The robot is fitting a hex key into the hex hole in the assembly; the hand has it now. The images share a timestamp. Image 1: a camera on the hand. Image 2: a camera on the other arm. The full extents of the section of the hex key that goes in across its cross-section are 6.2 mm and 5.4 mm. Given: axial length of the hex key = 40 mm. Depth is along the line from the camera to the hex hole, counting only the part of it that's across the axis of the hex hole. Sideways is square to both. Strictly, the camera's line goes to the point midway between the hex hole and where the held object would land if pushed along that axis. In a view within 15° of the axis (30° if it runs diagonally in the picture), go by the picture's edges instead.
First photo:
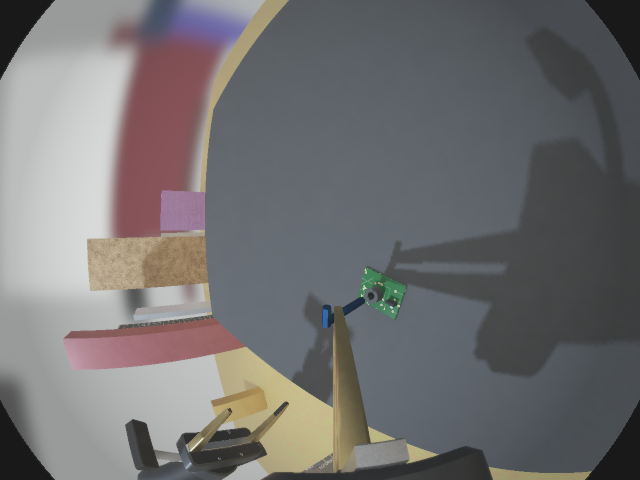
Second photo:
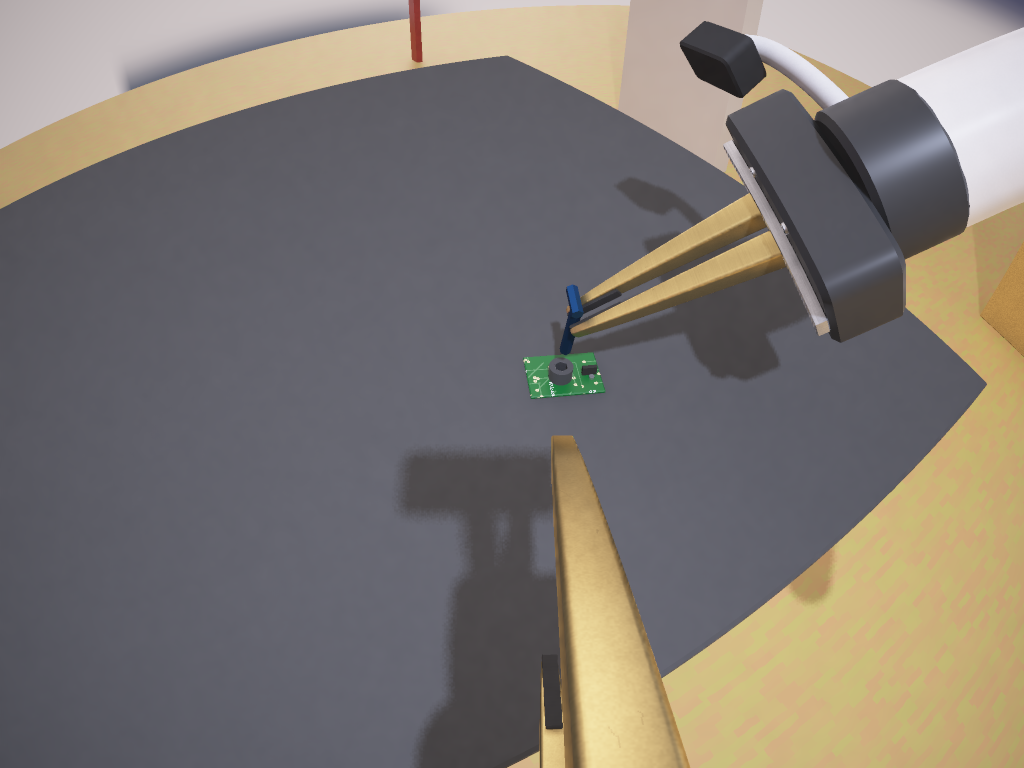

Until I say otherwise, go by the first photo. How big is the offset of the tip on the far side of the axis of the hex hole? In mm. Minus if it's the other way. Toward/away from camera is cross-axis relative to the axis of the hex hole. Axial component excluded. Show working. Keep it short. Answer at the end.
The first photo: tip at [362, 299], hex hole at [370, 296]
The second photo: tip at [564, 350], hex hole at [561, 366]
Let g be the gap along the axis, d the offset away from the first photo's camera, and s the offset downward in the first photo
s ≈ 0.6 mm
In the first photo it looks 6.6 mm out along the axis: 0.63 g + 0.78 d = 6.6
In the second photo it looks 8.2 mm out along the axis: 0.69 g - 0.61 d - 0.39 s = 8.2
Solving: g = 11.5 mm, d = -0.8 mm
Final answer: -0.8
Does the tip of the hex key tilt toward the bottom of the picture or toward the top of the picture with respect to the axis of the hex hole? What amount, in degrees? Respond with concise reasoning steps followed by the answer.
Tip at [362, 299]
30 mm back along its center line: [334, 317]
If it were straight, that would be at [334, 309]
The difference has a component of 7.9 px toward the bottom of the picture
At about 1.46 px/mm, that's 7.9 / 1.46 = 5.4 mm
Its rear end leans asin(5.4 / 30) = 10° that way, so its tip points toward the top of the picture
Final answer: up, 10°
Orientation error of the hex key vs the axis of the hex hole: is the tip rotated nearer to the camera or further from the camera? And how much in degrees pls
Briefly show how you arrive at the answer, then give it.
Tip at [362, 299]
30 mm back along its center line: [334, 317]
If it were straight, that would be at [334, 309]
The difference has a component of 3.9 px further from the camera
At about 0.98 px/mm, that's 3.9 / 0.98 = 4.0 mm
Its rear end leans asin(4.0 / 30) = 8° that way, so its tip points nearer to the camera
Final answer: nearer, 8°
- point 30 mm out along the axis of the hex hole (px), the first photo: [345, 304]
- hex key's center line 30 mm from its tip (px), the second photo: [574, 317]
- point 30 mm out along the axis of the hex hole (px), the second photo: [566, 325]
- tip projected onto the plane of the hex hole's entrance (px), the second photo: [563, 365]
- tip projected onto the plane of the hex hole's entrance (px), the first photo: [371, 296]
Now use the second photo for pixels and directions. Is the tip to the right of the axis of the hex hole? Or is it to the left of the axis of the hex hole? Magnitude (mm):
right, 0.9 mm
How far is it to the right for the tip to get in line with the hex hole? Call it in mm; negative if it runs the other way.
-0.9
